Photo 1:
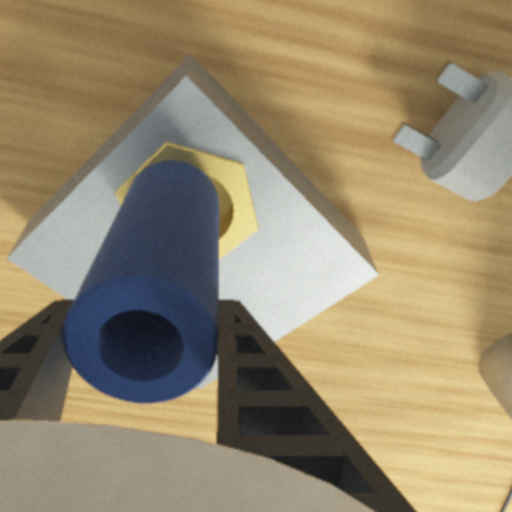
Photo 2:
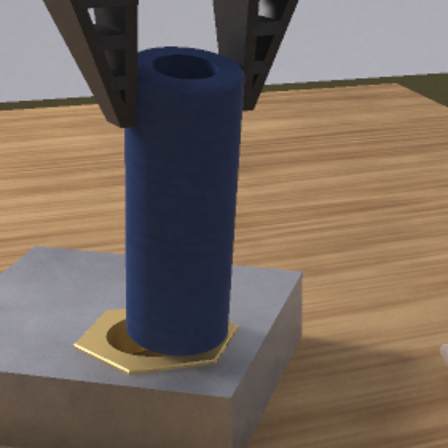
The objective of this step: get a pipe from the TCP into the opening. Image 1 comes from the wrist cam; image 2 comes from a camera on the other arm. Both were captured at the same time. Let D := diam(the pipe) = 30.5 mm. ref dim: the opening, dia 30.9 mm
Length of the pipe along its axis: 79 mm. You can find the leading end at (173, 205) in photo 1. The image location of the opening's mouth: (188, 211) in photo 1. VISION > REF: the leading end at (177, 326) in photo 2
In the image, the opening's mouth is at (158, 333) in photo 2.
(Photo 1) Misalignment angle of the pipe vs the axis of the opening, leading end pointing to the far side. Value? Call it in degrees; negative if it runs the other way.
10
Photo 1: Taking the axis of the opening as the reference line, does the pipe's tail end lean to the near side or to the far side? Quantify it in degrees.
near side, 10 degrees
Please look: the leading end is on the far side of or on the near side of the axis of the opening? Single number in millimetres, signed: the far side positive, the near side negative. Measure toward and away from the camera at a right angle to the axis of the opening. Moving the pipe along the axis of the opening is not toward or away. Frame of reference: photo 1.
-3
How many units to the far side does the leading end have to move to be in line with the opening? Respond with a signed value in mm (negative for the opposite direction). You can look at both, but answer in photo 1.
3
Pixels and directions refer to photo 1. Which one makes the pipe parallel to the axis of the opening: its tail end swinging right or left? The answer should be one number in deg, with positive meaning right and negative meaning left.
1
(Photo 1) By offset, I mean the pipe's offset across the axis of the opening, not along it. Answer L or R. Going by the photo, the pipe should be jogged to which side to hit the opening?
R
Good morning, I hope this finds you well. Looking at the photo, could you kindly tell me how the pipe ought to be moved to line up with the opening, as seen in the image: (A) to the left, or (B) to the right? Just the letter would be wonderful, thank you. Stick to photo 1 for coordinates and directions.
B
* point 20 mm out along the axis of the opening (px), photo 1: (185, 244)
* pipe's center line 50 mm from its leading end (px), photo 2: (182, 172)
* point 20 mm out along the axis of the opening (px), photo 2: (153, 272)
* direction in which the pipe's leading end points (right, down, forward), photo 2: [-0.13, 0.77, 0.62]
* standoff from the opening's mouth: 3 mm
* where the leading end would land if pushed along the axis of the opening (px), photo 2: (177, 334)
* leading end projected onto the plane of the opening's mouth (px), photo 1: (174, 201)
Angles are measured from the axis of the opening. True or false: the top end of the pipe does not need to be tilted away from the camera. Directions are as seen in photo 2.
False
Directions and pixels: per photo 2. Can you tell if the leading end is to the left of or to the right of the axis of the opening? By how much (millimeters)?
right, 6 mm
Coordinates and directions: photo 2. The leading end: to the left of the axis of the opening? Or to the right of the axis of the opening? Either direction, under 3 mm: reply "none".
right
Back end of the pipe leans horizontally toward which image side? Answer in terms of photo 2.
Right
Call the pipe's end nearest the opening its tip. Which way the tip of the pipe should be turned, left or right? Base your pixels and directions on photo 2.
It should be turned to the right.
